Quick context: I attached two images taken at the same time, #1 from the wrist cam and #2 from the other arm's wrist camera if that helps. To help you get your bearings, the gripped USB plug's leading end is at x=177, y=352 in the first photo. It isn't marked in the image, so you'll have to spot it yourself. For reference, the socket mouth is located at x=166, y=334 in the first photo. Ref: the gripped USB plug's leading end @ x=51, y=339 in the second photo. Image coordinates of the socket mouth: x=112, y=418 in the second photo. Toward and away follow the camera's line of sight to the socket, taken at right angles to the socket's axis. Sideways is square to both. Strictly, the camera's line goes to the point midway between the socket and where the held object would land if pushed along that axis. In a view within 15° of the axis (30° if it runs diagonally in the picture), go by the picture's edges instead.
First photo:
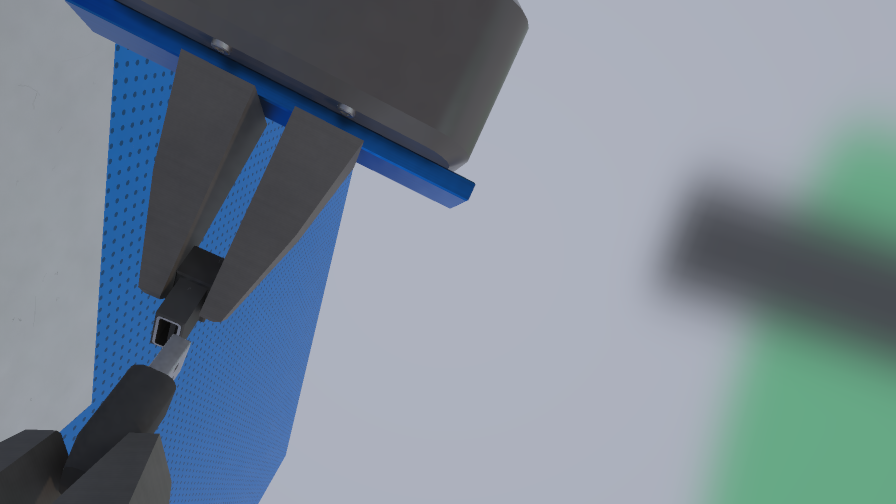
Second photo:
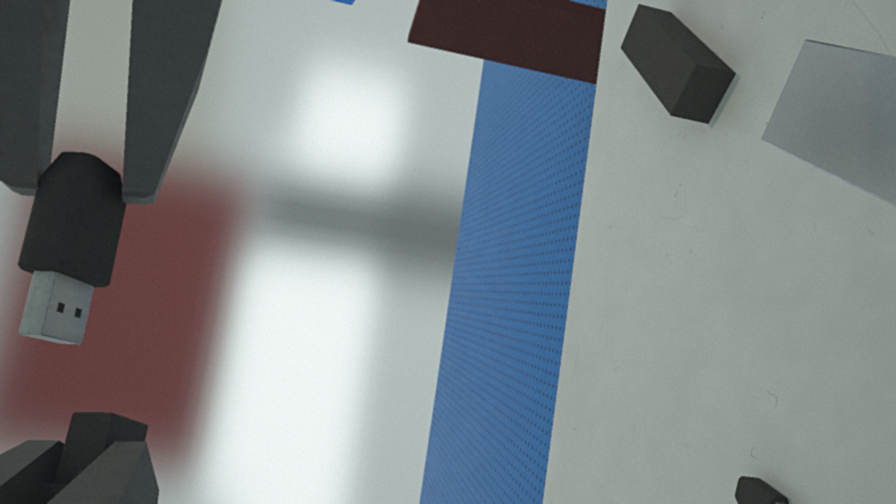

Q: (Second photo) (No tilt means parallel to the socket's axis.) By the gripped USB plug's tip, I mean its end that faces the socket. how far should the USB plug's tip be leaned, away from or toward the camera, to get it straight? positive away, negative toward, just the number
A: -7.7°
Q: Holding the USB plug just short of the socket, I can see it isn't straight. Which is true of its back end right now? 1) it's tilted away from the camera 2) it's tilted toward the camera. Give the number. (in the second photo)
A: 2
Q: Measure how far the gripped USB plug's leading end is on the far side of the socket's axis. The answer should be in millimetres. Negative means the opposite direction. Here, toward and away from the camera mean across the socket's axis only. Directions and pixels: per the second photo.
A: -9.1
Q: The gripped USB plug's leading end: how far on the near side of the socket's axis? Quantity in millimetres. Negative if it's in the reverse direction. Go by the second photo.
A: 9.1
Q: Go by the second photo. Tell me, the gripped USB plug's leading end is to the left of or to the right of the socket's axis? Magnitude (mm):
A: left, 13.8 mm
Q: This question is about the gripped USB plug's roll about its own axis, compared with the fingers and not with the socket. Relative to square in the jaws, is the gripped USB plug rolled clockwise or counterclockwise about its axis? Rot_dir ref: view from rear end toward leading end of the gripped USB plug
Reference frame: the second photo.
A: clockwise
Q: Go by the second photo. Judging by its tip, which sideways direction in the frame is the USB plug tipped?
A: Right
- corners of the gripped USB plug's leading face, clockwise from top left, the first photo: x=173, y=332, x=192, y=341, x=180, y=371, x=162, y=363
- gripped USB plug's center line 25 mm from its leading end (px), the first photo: x=114, y=439
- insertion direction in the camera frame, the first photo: [0.17, -0.67, 0.72]
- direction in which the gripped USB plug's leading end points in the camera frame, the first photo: [0.14, -0.56, 0.81]
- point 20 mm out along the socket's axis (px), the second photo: x=135, y=323
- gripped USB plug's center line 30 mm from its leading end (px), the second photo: x=85, y=192
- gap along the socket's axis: 12.0 mm
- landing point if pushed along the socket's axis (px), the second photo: x=32, y=404
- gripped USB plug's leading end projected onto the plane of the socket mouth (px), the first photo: x=200, y=314
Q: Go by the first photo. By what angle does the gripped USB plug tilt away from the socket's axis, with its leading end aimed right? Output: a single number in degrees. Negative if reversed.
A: 3.0
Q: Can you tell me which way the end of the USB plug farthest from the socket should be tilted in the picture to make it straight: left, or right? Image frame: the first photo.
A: Right
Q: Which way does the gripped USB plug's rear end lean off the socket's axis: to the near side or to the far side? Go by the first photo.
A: near side
